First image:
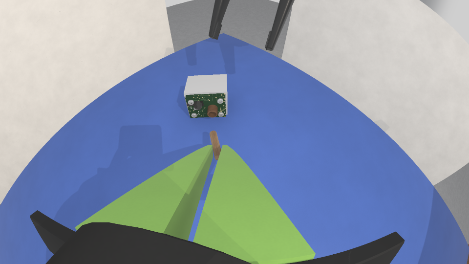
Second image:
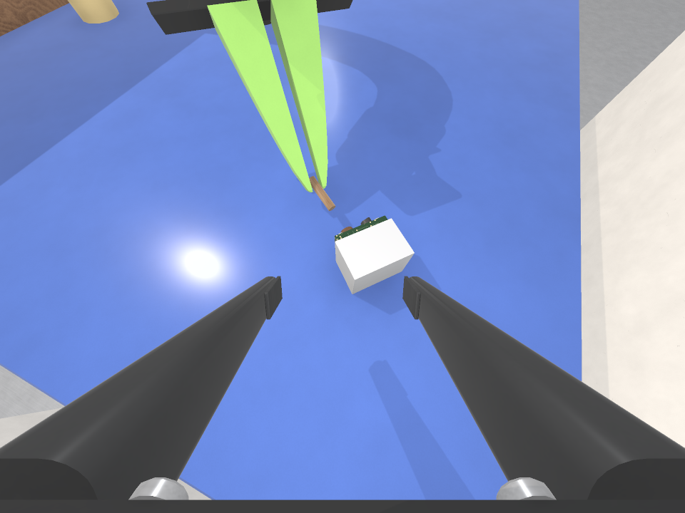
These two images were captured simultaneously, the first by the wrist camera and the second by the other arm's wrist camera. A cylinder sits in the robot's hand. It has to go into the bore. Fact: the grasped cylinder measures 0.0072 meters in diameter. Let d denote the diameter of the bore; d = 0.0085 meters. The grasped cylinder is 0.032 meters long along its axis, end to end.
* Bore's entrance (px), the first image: (212, 114)
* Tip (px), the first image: (213, 133)
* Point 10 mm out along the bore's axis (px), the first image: (212, 121)
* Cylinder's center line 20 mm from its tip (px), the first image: (216, 147)
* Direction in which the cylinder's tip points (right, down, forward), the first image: [-0.24, -0.65, 0.72]
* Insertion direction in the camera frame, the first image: [-0.05, -0.84, 0.54]
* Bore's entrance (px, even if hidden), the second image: (346, 230)
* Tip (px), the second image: (332, 208)
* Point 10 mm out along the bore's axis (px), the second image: (341, 221)
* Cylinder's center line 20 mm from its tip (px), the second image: (318, 190)
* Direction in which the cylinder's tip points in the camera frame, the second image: [0.58, 0.81, -0.09]
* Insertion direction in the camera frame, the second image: [0.43, 0.83, -0.37]
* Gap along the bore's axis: 24.9 mm
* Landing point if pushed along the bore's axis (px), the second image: (344, 231)
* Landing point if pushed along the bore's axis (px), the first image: (213, 114)
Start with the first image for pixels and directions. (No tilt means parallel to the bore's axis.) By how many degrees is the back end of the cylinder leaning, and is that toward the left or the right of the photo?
10°, toward the right.
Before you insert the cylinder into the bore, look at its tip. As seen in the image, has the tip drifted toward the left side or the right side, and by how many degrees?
The left side, 10 degrees
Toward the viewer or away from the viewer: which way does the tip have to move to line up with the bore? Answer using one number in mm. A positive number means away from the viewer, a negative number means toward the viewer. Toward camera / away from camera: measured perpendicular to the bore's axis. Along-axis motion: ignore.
0.3
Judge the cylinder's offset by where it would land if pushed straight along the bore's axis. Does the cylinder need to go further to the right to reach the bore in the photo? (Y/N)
N
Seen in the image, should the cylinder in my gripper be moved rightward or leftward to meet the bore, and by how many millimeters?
Leftward, 1.4 mm
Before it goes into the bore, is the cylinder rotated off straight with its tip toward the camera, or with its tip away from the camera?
It's rotated with its tip away from the camera.
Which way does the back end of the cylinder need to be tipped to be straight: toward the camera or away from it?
The back end needs to be tipped away from the camera.
